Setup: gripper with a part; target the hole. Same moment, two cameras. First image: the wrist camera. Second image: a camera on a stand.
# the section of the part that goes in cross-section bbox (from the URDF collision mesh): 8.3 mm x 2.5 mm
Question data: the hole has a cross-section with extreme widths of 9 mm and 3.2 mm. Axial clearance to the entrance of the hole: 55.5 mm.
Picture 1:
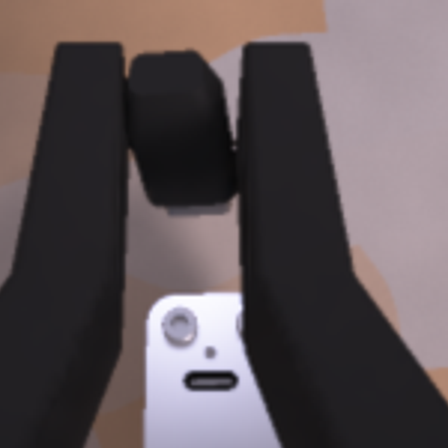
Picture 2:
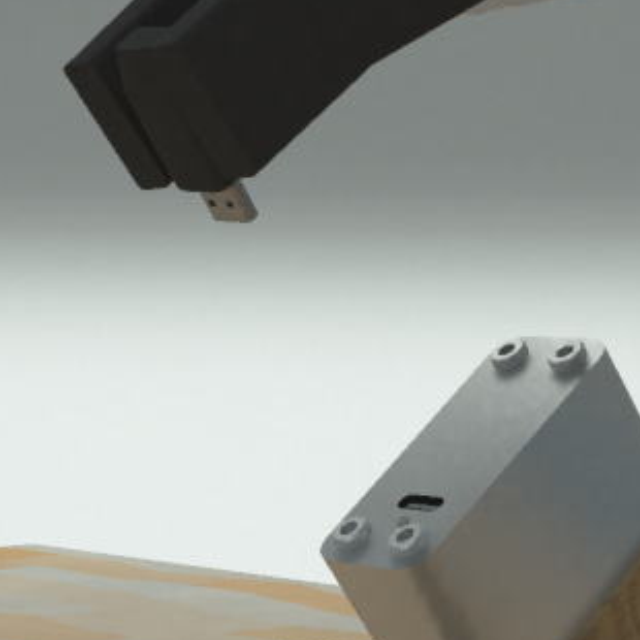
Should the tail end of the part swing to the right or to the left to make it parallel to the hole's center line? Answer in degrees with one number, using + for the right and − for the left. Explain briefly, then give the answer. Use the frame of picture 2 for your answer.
Tip at (236, 217)
20 mm back along its center line: (173, 98)
If it were straight, that would be at (166, 99)
The difference has a component of 6.1 px to the right
At about 7.44 px/mm, that's 6.1 / 7.44 = 0.8 mm
Its tail end leans asin(0.8 / 20) = 2° that way, so its tip points to the left
Final answer: -2
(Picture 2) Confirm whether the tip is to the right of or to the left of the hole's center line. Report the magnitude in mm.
Left, 2.1 mm
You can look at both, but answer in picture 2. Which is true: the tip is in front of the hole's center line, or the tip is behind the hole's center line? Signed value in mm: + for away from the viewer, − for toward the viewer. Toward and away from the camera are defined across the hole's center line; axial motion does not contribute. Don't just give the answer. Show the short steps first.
Picture 2: tip at (236, 217), hole at (420, 502)
Picture 1: tip at (198, 207), hole at (210, 380)
Let g be the gap along the axis, d the offset away from picture 2's camera, and s the offset to the right in picture 2
s ≈ -2.1 mm
In picture 2 it looks 47.4 mm out along the axis: 0.86 g + 0.51 d = 47.4
In picture 1 it looks 0.5 mm across the axis (right is positive): 0.78 d - 0.62 s = 0.5
Solving: g = 55.7 mm, d = -1.0 mm
Final answer: -1.0
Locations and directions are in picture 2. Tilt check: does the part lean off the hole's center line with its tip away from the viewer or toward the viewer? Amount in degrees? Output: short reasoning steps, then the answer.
If it were straight, the part would be seen about 68° from end-on
It's seen about 65° from end-on
Its tail end leans 68 - 65 = 3° toward the viewer, so its tip points away from the viewer
Final answer: Away, 3°
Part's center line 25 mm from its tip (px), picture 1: (172, 97)
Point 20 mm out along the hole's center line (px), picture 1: (206, 334)
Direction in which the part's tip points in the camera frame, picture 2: [0.45, 0.72, 0.53]
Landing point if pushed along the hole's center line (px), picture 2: (410, 512)
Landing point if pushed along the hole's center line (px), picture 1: (212, 365)
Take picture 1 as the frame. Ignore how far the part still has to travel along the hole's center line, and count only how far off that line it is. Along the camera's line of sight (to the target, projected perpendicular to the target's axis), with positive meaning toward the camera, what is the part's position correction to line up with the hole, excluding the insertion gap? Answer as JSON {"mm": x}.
{"mm": 2.3}
